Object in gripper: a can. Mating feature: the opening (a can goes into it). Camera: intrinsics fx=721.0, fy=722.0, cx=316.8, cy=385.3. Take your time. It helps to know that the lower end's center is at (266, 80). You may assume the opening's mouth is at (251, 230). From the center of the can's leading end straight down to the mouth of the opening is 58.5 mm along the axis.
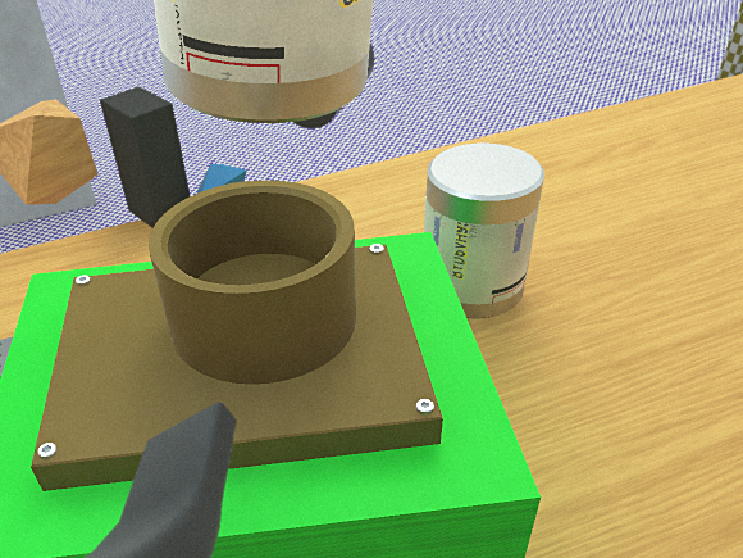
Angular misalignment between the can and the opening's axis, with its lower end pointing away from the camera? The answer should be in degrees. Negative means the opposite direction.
2

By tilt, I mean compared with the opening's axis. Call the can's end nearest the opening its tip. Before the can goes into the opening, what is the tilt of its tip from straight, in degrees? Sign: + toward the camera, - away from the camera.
-2°

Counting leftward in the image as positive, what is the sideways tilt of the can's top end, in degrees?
-4°

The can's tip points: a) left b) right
a

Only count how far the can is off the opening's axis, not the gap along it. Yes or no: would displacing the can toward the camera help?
No

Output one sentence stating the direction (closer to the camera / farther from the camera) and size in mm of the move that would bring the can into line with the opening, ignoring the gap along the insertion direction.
Move it 8.4 mm farther from the camera.

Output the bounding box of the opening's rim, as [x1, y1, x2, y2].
[166, 188, 336, 281]

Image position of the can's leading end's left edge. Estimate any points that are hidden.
(171, 82)

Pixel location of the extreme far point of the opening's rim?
(247, 189)

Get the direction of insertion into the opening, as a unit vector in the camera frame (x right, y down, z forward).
[0.05, 0.72, 0.70]

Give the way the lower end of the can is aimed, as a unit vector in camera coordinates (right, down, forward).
[-0.03, 0.70, 0.71]

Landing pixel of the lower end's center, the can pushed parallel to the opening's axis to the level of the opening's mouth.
(282, 239)
